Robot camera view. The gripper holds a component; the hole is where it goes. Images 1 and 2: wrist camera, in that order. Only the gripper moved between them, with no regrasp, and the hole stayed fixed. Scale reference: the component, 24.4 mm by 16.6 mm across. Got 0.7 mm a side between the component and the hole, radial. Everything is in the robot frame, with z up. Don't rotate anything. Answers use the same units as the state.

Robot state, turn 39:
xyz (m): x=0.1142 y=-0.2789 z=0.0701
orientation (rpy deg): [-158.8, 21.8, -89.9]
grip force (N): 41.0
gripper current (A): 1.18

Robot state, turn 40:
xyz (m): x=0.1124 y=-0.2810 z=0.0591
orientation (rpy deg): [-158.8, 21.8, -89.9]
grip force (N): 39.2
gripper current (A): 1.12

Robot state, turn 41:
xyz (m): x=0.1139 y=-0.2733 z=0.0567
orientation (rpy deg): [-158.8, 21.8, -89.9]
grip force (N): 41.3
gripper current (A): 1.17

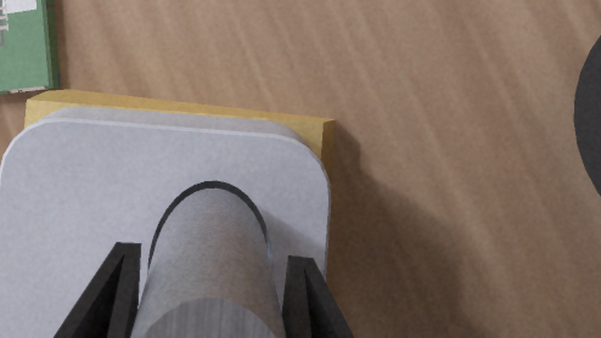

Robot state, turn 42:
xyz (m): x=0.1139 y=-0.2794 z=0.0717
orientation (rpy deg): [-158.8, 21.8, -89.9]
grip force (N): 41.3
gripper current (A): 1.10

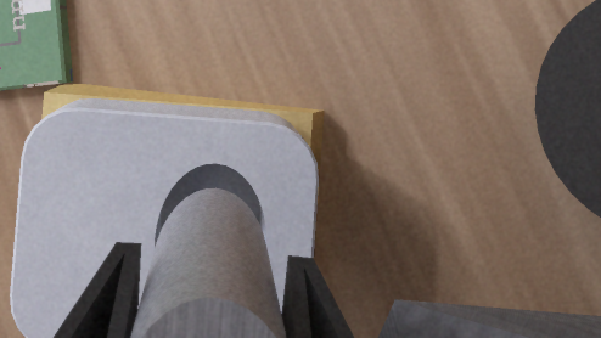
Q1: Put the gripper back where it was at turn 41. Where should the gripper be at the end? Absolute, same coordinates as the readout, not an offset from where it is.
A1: x=0.1139 y=-0.2733 z=0.0567
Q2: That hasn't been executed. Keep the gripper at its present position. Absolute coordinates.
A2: x=0.1139 y=-0.2794 z=0.0717
